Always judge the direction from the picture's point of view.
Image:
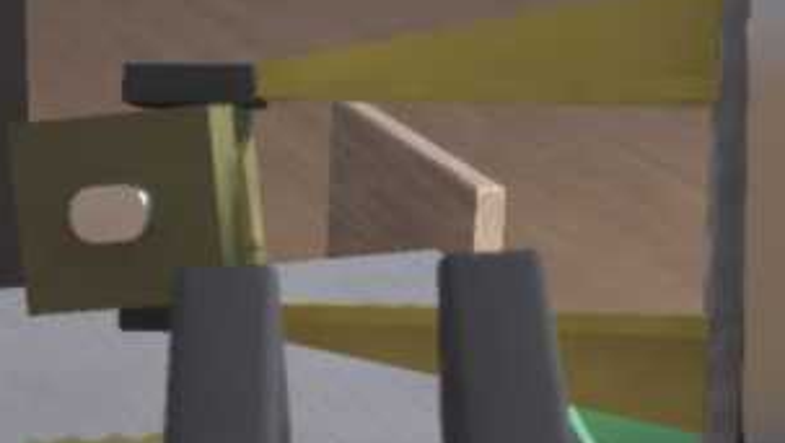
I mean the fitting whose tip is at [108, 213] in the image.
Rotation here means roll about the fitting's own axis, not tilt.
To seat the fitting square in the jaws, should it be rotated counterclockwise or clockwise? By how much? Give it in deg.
Clockwise, 6°

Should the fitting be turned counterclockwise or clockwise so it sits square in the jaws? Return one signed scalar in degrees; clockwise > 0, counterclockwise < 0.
6
